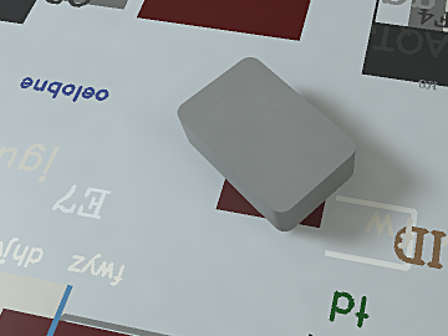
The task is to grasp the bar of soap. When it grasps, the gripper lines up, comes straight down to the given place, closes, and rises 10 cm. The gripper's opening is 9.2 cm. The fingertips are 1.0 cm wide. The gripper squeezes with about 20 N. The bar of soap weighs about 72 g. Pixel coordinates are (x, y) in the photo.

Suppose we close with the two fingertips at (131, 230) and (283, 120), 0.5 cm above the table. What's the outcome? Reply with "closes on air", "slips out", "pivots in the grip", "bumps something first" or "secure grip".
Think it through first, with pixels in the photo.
Way in: a finger hits the bar of soap at (274, 94).
Answer: bumps something first
